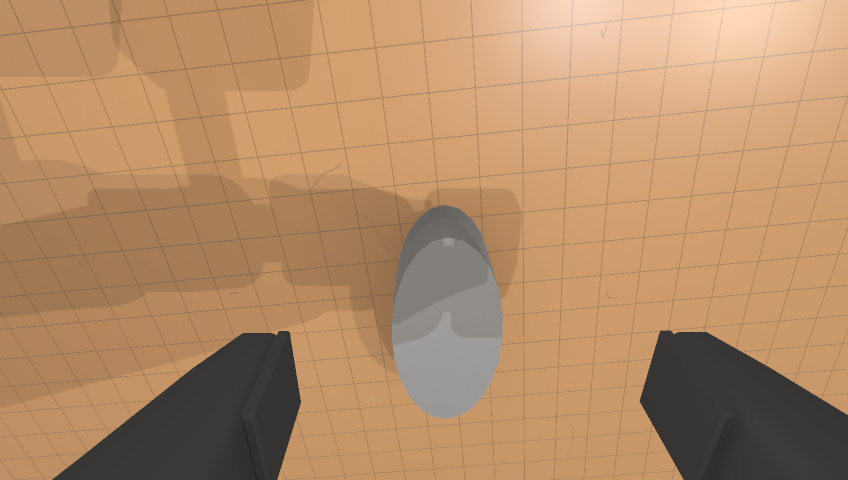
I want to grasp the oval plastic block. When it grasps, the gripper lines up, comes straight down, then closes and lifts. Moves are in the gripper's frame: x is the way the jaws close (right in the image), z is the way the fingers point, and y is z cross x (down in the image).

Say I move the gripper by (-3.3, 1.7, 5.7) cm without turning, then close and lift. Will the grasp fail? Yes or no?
Yes

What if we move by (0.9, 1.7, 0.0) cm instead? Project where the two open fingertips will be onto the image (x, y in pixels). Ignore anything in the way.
(350, 431) and (673, 429)

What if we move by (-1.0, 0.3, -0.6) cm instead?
(234, 401) and (602, 399)
